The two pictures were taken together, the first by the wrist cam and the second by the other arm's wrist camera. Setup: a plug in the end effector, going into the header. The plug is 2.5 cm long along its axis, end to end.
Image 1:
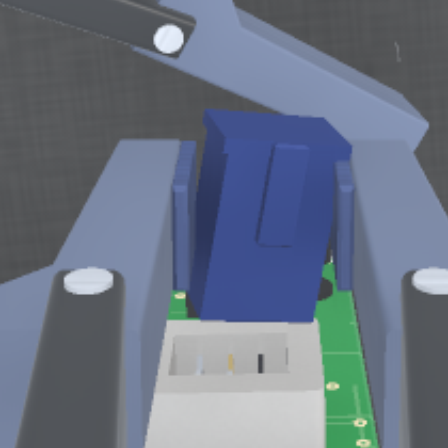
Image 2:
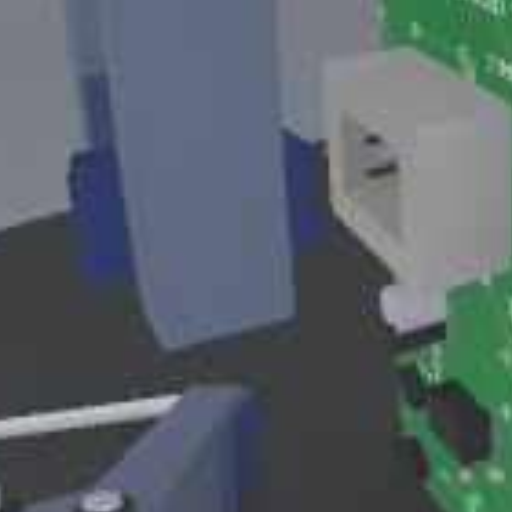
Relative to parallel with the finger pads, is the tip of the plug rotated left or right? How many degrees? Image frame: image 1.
10° left
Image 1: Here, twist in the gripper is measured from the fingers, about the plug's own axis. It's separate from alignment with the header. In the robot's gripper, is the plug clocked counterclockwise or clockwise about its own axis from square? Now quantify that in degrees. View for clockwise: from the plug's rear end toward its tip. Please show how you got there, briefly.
Across its tip, its midline runs from (190, 302) to (299, 304)
Square in the fingers, that would run from (189, 294) to (302, 312)
So it's rolled about 16° counterclockwise
Final answer: 16° counterclockwise
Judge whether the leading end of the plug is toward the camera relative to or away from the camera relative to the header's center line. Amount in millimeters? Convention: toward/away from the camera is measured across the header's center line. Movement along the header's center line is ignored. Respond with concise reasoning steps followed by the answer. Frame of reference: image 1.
Image 1: tip at (245, 303), header at (229, 353)
Image 2: tip at (302, 181), header at (369, 174)
Let g be the gap along the axis, d the offset away from image 1's camera, and s the offset to the right in image 1
s ≈ 2.4 mm
In image 1 it looks 6.4 mm out along the axis: 0.88 g + 0.47 d = 6.4
In image 2 it looks -1.0 mm across the axis (down is positive): 0.91 d - 0.42 s = -1.0
Solving: g = 7.3 mm, d = 0.0 mm
Final answer: 0.0 mm
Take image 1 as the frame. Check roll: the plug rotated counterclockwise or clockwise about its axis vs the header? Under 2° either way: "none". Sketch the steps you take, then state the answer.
Across its tip, its midline runs from (190, 302) to (299, 304)
Matched to the header, that would run from (189, 294) to (302, 312)
So it's rolled about 16° counterclockwise
Final answer: counterclockwise
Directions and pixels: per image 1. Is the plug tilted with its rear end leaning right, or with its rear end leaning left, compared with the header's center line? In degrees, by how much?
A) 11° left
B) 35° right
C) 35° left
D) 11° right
D
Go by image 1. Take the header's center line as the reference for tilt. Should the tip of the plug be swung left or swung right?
It should be swung right.
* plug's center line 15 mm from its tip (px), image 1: (264, 199)
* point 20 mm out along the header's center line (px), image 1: (225, 214)
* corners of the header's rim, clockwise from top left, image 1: (174, 335), (286, 332), (288, 372), (168, 375)
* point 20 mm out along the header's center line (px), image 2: (199, 216)
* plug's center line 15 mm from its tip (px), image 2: (169, 202)
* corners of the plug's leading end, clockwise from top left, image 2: (286, 127), (307, 139), (320, 241), (297, 217)
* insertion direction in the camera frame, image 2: [0.86, -0.25, 0.43]
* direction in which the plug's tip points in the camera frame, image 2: [0.94, -0.16, 0.29]
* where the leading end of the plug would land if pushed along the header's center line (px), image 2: (360, 167)
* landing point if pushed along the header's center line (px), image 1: (247, 352)
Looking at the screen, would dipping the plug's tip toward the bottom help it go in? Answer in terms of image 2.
No
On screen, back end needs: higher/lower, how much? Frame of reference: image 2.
Lower, 5°
